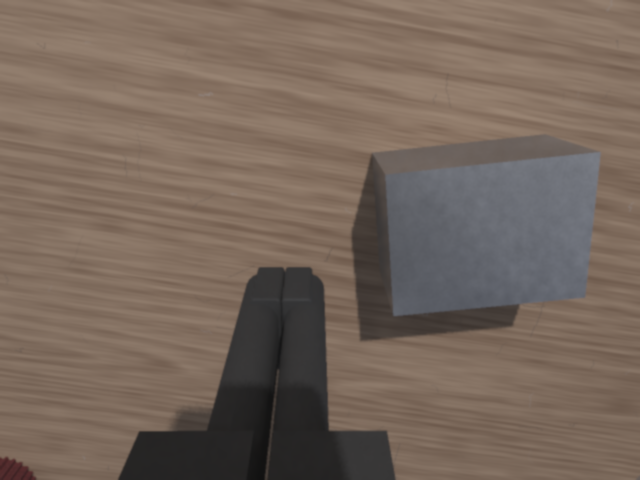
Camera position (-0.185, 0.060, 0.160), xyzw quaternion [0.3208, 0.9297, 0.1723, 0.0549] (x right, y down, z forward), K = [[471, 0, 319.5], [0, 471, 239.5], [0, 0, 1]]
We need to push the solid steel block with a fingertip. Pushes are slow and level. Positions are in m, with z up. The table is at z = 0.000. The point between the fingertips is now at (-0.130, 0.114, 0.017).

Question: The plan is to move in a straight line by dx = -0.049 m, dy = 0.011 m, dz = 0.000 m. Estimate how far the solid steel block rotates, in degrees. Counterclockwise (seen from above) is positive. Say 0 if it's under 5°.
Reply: 0

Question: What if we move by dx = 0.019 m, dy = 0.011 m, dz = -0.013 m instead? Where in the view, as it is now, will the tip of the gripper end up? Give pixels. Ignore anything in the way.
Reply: (268, 331)

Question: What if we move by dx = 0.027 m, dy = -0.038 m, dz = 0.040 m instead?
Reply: (97, 330)
